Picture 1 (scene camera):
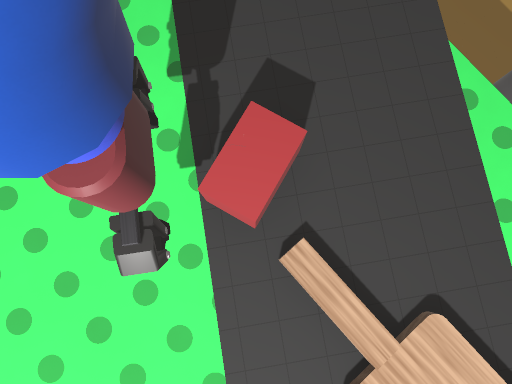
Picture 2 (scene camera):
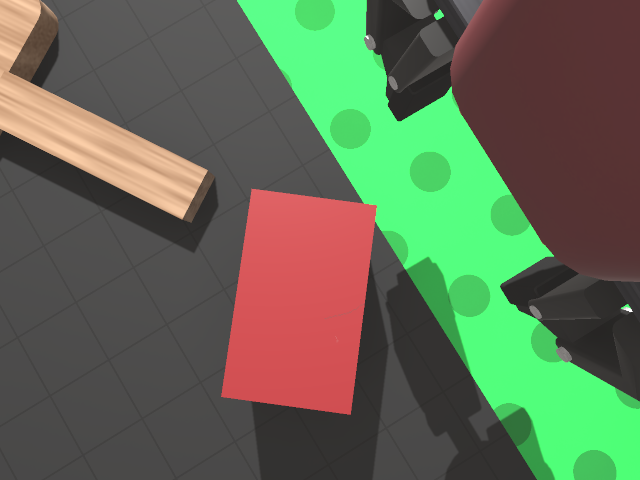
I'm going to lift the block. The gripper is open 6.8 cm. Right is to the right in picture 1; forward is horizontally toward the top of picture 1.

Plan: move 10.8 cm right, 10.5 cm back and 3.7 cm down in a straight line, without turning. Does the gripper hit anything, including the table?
Yes
